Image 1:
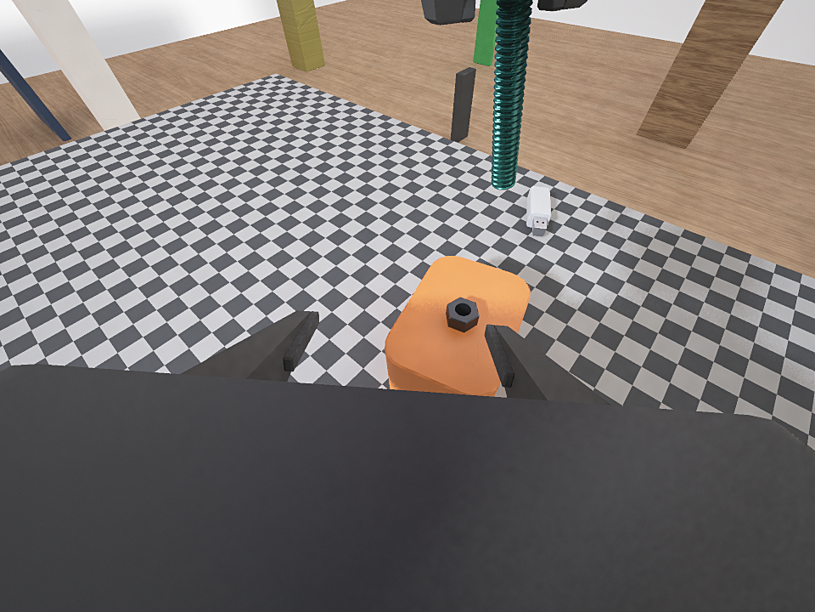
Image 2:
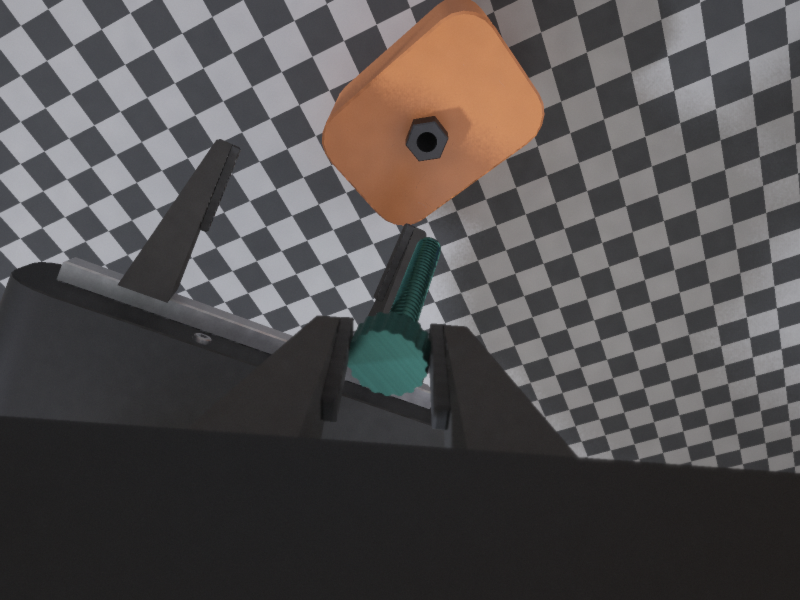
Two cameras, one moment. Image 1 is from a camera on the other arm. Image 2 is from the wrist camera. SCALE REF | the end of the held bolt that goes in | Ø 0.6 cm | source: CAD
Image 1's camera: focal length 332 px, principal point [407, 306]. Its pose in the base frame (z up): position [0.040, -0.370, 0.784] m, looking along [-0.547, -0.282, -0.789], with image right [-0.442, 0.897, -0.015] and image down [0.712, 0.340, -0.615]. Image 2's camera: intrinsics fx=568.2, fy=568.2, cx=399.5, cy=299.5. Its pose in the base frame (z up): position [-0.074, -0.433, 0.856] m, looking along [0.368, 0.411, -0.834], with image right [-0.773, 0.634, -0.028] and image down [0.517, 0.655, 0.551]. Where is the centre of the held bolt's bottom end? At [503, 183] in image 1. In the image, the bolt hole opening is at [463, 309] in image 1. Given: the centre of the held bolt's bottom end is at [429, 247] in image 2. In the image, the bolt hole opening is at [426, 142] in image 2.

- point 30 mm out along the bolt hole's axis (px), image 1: [473, 253]
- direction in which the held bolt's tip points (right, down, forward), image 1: [0.18, 0.55, 0.81]
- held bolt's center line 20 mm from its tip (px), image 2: [412, 292]
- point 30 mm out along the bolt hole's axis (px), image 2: [428, 177]
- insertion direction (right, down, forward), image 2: [0.03, -0.55, 0.83]
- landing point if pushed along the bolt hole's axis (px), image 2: [426, 160]
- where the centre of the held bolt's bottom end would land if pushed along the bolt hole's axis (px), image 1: [471, 320]
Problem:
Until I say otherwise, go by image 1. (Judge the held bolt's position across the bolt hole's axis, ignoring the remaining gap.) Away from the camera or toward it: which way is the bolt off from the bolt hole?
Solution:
toward
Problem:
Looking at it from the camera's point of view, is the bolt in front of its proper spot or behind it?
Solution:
front
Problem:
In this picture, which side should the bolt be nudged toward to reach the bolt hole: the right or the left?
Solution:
It should be nudged toward the left.
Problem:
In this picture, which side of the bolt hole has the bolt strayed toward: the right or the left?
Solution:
It has strayed toward the right.
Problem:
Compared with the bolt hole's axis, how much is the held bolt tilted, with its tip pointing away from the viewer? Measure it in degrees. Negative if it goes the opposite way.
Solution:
+6.4
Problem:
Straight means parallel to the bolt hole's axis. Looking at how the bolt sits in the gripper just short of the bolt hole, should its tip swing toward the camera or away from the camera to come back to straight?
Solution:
Its tip should swing 6.4° toward the camera.
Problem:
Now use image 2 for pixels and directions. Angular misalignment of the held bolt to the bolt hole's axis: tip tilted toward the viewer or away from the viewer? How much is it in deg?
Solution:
1.1° away
